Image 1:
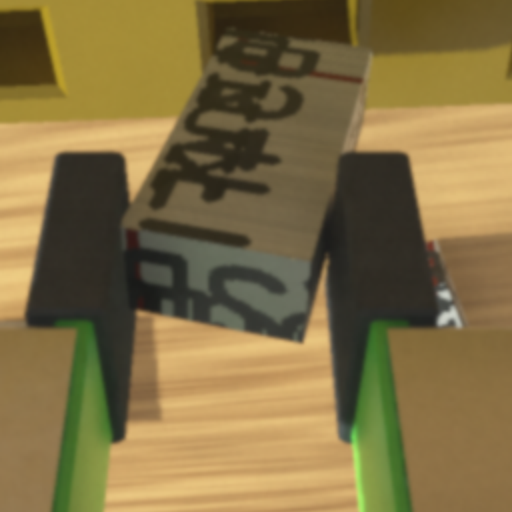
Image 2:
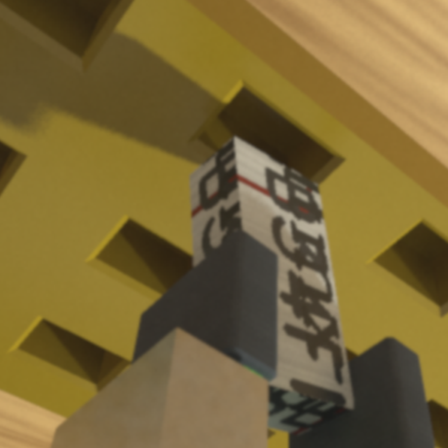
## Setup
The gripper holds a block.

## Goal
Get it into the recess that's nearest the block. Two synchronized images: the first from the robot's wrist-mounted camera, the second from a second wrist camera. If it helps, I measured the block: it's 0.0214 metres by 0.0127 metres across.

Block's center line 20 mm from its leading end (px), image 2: (264, 268)
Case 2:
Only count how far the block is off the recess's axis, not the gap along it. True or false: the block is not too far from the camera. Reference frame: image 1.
True
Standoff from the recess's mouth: 10 mm
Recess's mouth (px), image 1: (284, 44)
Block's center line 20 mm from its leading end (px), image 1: (266, 151)
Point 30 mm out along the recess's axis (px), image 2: (263, 249)
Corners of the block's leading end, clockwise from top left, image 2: (189, 175), (234, 136), (318, 185), (273, 217)
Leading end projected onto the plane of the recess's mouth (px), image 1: (293, 36)
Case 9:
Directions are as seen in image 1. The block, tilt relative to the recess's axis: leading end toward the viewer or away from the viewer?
Away
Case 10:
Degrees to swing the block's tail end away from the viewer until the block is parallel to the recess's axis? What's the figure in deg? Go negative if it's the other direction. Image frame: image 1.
+8
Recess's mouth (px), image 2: (266, 151)
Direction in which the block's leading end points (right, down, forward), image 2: [-0.10, -0.86, 0.49]
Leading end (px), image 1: (296, 75)
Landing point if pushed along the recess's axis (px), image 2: (256, 151)
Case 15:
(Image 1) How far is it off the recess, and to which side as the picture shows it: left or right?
2 mm to the right
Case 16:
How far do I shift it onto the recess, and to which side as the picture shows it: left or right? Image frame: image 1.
2 mm to the left
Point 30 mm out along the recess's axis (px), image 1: (292, 176)
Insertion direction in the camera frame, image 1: [0.00, -0.71, 0.71]
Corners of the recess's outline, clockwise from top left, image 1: (205, 7), (361, 0), (357, 78), (212, 84)
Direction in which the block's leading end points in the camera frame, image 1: [0.25, -0.60, 0.76]
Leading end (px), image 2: (255, 180)
